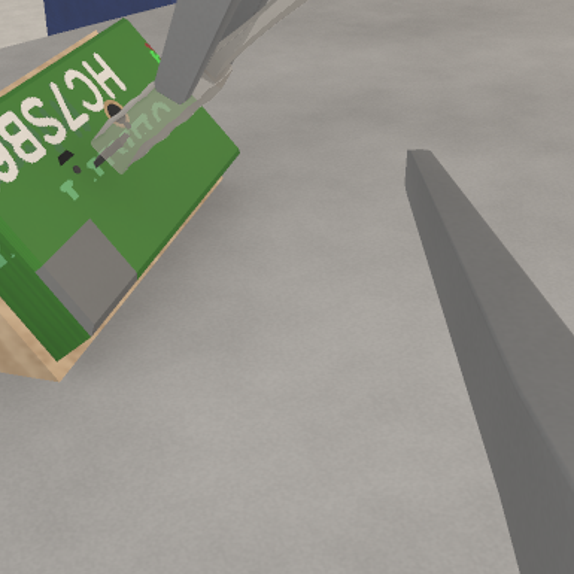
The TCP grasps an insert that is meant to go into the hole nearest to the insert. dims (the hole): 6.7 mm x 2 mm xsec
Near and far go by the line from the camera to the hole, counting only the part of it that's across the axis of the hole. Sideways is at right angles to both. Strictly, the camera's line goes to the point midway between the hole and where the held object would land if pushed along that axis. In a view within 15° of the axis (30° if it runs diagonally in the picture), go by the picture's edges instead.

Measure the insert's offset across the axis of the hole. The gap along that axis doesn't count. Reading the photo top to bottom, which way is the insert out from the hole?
Toward the bottom

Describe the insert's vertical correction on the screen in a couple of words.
Move it up

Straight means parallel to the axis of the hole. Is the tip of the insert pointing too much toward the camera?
Yes

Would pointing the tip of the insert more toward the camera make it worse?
Yes

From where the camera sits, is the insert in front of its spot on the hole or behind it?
behind
